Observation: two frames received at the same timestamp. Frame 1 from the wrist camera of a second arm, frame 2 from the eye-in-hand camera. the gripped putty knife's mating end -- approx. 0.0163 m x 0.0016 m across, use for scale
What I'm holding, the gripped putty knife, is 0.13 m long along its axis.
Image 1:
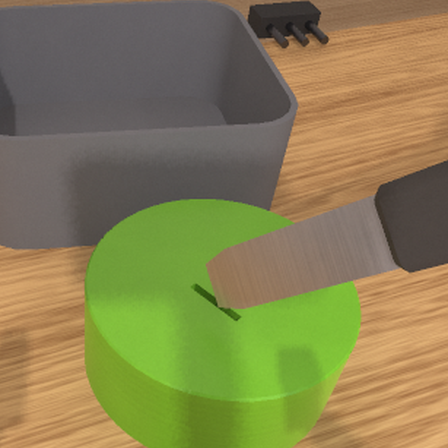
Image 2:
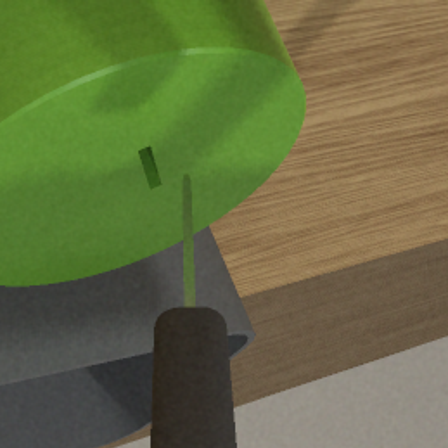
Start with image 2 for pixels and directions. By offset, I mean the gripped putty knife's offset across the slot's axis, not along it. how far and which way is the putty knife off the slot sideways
3.9 mm right

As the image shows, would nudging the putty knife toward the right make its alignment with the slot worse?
Yes

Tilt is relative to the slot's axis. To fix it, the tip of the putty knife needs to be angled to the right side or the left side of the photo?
It needs to be angled to the left side.

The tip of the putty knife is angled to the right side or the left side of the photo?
It is angled to the right side.

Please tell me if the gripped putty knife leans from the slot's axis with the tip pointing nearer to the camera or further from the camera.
further

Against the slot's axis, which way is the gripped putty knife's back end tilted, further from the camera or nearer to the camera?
nearer

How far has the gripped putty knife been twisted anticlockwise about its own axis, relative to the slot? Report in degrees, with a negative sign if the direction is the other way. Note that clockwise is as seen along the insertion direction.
-12

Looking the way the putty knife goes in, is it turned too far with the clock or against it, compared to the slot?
With it

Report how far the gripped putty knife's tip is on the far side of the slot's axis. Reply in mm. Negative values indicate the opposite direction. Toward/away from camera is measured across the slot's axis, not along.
-0.3
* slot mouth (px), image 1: (215, 301)
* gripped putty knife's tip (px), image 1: (212, 285)
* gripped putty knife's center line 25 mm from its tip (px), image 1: (290, 261)
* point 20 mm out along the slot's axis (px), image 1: (226, 250)
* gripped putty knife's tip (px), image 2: (187, 203)
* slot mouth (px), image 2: (150, 168)
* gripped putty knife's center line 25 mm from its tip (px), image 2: (188, 269)
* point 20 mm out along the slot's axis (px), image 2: (188, 259)
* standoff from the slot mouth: 9.8 mm
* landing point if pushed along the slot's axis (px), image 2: (168, 159)
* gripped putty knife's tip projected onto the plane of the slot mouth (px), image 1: (207, 309)
